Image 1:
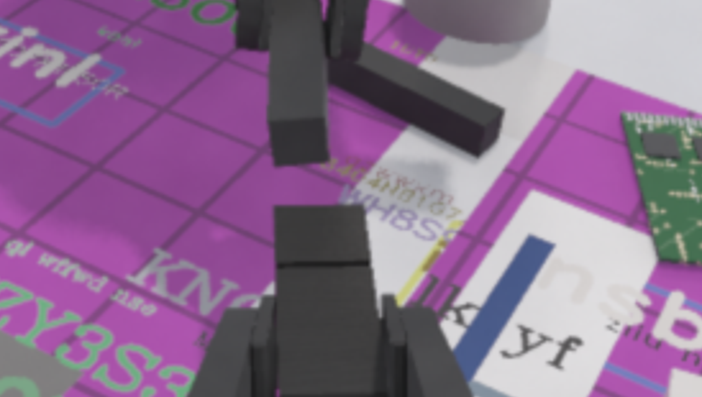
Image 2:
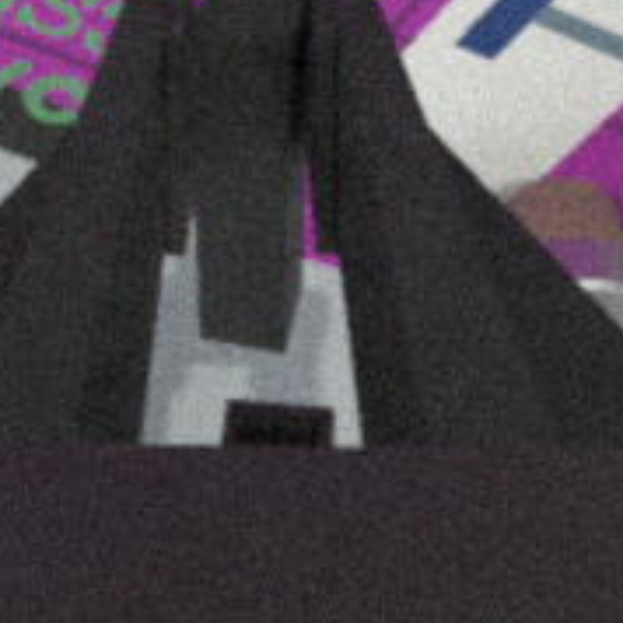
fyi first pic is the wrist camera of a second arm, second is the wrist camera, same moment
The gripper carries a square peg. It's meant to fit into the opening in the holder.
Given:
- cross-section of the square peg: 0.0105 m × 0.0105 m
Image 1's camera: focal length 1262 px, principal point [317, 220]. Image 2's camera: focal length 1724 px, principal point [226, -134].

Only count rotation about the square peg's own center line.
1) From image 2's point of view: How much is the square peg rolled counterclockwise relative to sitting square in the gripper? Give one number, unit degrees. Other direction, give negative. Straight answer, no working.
-13
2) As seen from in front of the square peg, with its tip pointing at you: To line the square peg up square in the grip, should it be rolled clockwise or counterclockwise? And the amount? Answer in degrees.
13° clockwise
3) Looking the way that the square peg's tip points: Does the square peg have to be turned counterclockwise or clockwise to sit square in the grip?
Counterclockwise
